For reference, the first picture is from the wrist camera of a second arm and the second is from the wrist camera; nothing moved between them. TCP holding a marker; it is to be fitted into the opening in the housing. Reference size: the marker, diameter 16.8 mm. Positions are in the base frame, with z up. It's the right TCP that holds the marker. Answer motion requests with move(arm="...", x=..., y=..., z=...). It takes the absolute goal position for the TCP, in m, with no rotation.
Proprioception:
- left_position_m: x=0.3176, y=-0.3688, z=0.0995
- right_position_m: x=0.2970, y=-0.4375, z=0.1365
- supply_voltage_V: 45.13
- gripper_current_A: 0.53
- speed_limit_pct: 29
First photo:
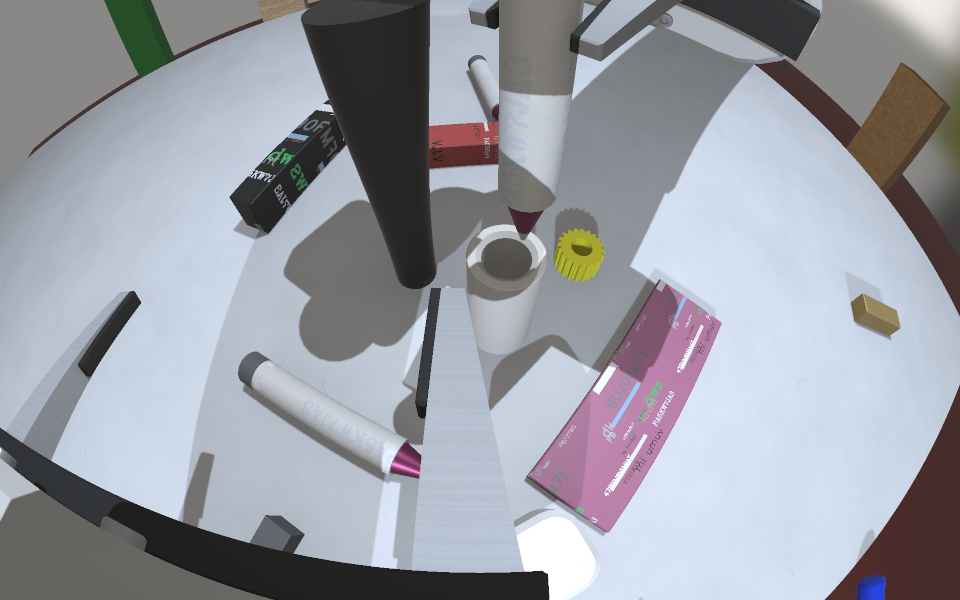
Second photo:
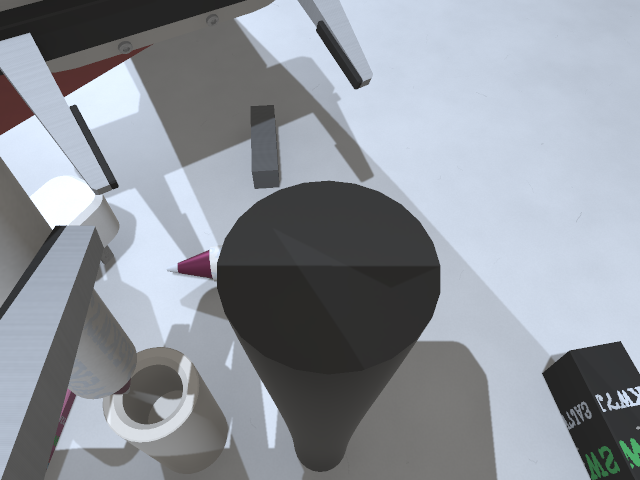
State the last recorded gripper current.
0.53 A

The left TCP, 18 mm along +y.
move(arm="left", x=0.3176, y=-0.3508, z=0.0995)
